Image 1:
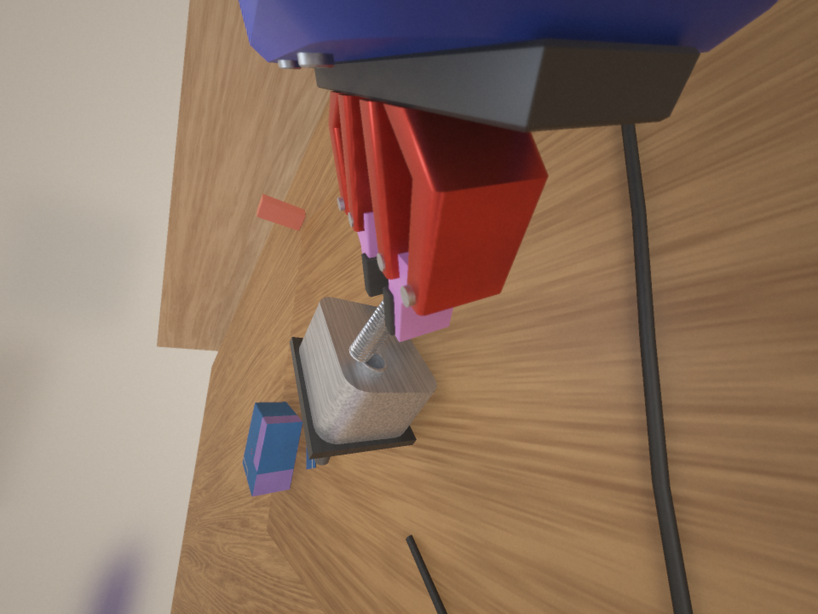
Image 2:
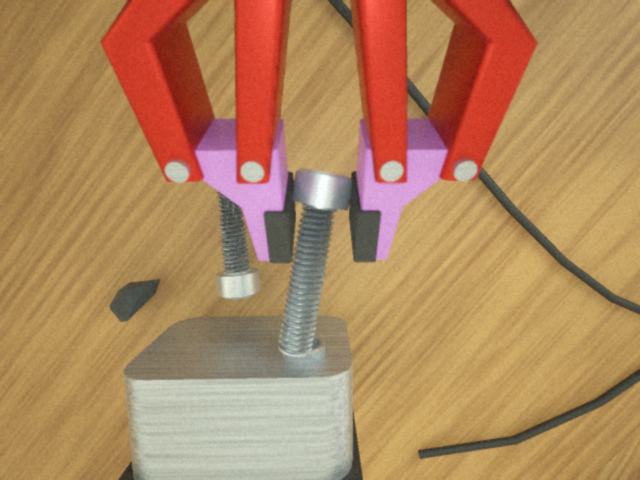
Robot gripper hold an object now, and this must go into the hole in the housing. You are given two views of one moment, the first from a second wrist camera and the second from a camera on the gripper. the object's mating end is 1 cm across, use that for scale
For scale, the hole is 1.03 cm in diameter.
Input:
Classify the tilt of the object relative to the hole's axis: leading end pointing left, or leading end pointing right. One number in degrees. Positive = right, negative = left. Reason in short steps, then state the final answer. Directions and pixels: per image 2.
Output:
Leading end at (294, 349)
50 mm back along its center line: (325, 173)
If it were straight, that would be at (290, 170)
The difference has a component of 34.6 px right
At about 3.78 px/mm, that's 34.6 / 3.78 = 9.2 mm
Its tail end leans asin(9.2 / 50) = 11° that way, so its leading end points left
=> -11
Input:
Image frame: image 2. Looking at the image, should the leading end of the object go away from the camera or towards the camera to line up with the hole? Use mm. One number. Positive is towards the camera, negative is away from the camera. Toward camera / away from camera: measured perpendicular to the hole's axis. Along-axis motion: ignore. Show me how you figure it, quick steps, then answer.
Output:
Image 2: leading end at (294, 349), hole at (303, 342)
Image 1: leading end at (359, 353), hole at (374, 359)
Let g be the gap along the axis, d the offset away from image 2's camera, and s the offset to the right in image 2
s ≈ -2.8 mm
In image 2 it looks -1.7 mm out along the axis: 0.92 g + 0.4 d + 0.01 s = -1.7
In image 1 it looks -6.6 mm across the axis (right is positive): 0.72 d + 0.69 s = -6.6
Solving: g = 1.0 mm, d = -6.5 mm
=> -6.5
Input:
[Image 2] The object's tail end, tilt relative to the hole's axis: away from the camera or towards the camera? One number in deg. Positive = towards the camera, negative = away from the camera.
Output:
1
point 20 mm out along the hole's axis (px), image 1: (395, 323)
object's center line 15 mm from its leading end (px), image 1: (376, 330)
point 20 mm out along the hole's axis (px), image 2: (302, 278)
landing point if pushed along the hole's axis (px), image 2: (294, 352)
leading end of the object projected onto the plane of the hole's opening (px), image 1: (358, 354)
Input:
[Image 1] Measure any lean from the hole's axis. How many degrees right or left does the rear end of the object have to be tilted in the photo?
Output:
6° left.
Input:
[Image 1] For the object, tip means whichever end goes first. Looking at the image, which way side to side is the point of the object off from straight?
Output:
Left
